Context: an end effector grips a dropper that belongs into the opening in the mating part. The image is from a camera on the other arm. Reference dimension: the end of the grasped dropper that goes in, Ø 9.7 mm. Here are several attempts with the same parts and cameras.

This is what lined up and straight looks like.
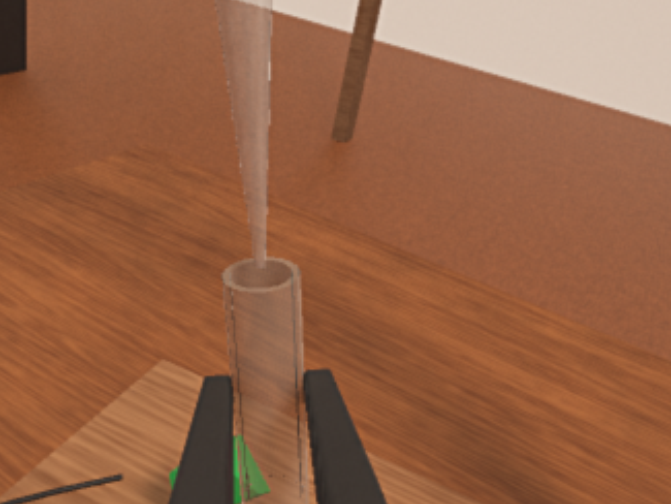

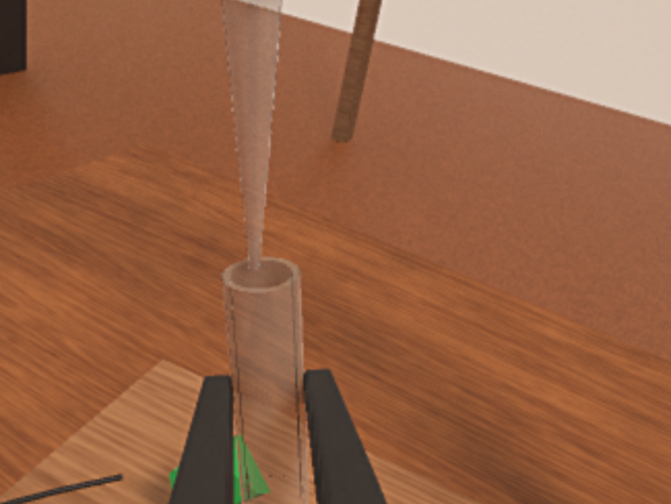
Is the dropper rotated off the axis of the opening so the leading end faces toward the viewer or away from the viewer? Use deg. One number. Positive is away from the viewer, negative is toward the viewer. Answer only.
7.6
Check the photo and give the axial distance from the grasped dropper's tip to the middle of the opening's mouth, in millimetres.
0

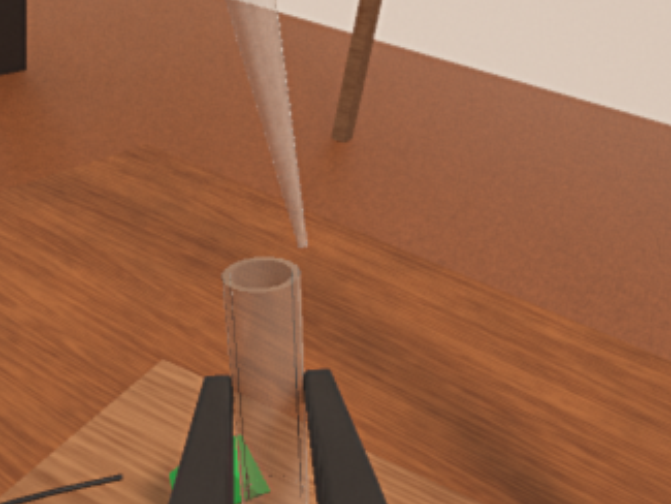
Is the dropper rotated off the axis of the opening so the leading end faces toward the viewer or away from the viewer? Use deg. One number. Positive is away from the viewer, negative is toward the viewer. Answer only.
-9.5
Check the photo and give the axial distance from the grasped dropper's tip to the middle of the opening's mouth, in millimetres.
1

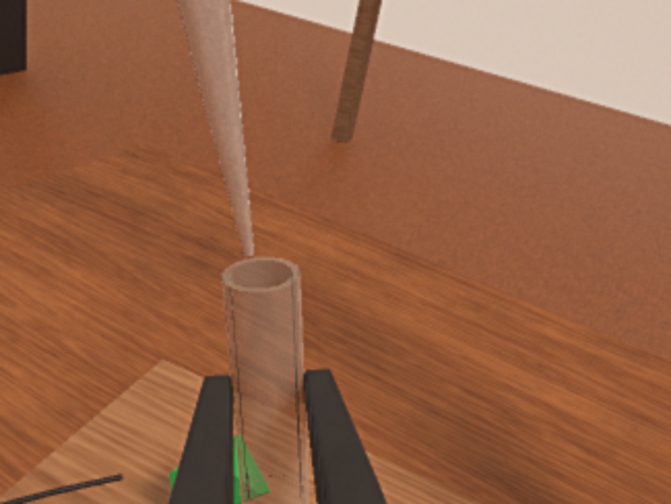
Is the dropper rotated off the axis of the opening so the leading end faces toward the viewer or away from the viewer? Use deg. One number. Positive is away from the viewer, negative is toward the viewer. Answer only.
-5.3
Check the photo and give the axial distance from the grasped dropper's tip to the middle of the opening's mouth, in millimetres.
5

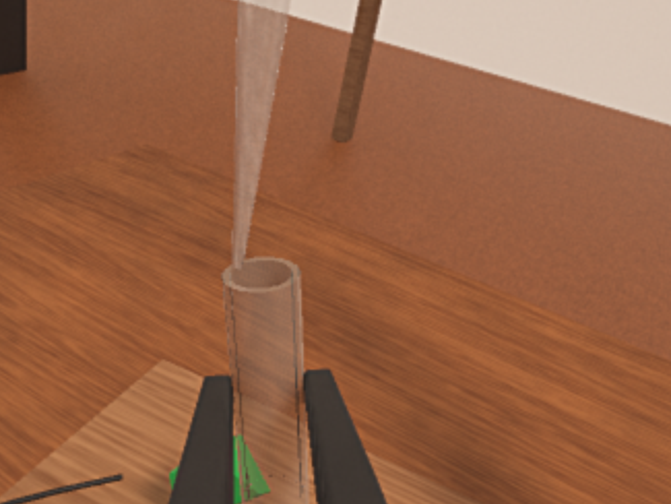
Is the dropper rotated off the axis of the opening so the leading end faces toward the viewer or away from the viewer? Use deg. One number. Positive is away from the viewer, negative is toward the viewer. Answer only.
-10.4
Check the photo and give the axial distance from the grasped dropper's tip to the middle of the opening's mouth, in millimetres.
0

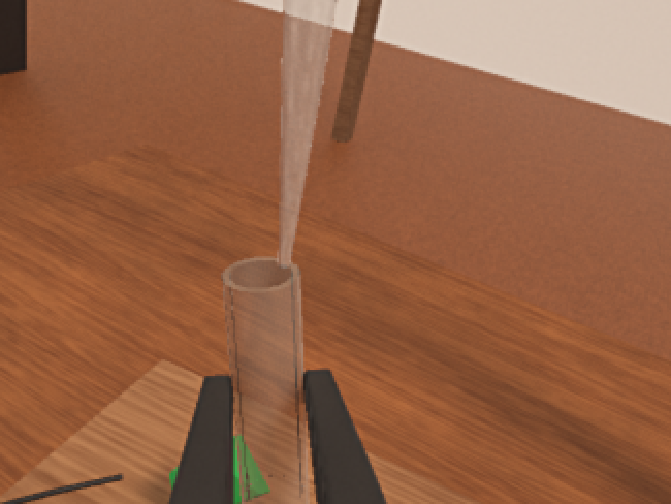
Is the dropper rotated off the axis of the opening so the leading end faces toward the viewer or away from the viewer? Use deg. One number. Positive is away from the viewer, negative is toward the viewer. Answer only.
-14.0
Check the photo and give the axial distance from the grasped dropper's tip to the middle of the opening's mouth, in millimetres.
7

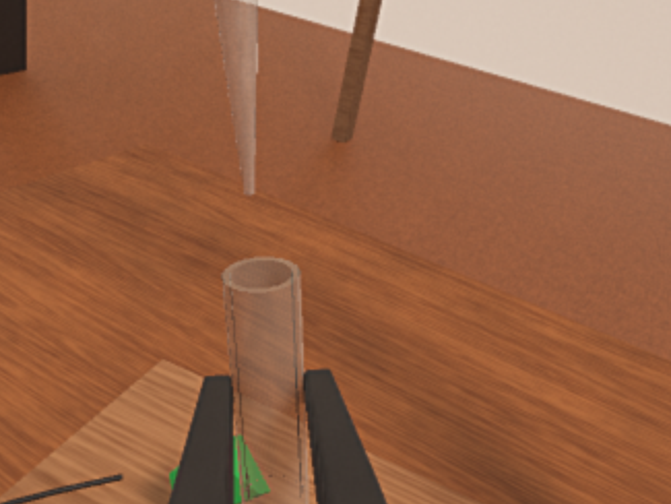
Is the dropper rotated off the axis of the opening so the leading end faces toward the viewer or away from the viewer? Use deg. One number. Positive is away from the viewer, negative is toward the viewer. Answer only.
0.6
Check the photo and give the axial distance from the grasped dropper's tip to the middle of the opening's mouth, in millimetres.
16

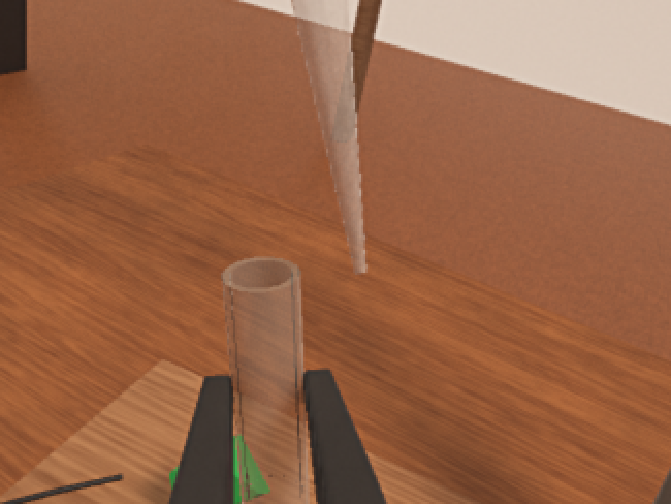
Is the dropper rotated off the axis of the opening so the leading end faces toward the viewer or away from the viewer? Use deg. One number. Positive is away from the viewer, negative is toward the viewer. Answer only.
-10.5
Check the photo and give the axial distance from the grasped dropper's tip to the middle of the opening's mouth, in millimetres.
4
